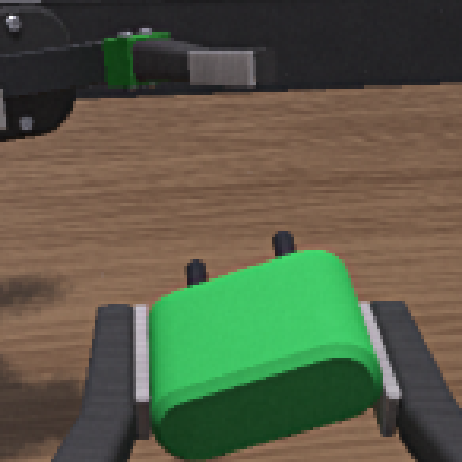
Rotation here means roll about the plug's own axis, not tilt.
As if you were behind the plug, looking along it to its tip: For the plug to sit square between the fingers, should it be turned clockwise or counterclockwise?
clockwise
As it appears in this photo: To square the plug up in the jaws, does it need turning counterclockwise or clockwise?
clockwise
